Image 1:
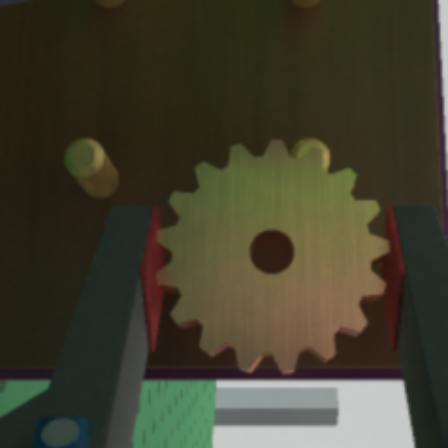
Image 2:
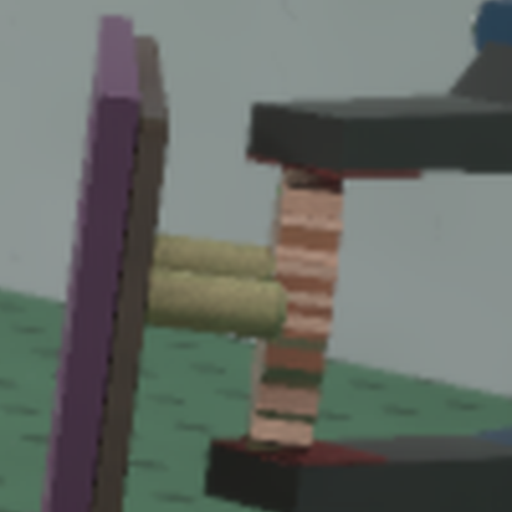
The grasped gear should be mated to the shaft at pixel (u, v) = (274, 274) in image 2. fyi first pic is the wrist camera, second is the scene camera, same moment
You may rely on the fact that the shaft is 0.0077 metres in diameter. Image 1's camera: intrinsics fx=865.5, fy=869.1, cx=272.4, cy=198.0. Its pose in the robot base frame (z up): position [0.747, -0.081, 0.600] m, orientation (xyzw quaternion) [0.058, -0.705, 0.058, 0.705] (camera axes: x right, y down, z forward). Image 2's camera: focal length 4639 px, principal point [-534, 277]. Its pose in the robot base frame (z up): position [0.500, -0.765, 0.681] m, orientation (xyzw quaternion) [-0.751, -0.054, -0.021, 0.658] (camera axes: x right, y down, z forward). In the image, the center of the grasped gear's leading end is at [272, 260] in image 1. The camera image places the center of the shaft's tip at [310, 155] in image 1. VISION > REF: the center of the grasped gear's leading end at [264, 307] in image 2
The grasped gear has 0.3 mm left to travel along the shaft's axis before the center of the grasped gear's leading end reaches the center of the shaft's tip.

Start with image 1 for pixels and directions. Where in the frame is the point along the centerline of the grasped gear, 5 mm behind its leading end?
[272, 255]
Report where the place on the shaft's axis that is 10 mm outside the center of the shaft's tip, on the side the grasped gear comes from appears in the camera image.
[312, 139]
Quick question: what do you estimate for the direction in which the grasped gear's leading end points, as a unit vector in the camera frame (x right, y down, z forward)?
[0.01, 0.25, 0.97]
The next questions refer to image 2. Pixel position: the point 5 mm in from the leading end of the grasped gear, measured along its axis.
[299, 311]
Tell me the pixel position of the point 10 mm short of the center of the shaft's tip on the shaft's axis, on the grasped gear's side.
[346, 282]
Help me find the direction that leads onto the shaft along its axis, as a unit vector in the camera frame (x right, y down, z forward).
[-0.99, -0.12, 0.12]
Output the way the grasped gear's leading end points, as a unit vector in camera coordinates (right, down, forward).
[-0.98, -0.13, 0.13]
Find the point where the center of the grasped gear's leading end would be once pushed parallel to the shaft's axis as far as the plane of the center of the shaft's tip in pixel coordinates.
[262, 307]
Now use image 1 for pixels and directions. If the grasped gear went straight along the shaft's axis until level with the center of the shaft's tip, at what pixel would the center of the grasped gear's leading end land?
[272, 260]
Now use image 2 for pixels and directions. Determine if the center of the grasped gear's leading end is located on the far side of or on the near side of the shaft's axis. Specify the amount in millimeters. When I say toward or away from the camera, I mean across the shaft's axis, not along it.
far side, 21.0 mm
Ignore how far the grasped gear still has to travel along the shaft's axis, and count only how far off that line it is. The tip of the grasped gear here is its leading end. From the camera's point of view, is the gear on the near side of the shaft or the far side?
The far side.
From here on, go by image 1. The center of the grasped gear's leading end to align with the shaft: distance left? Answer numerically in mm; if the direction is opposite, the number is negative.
-7.3
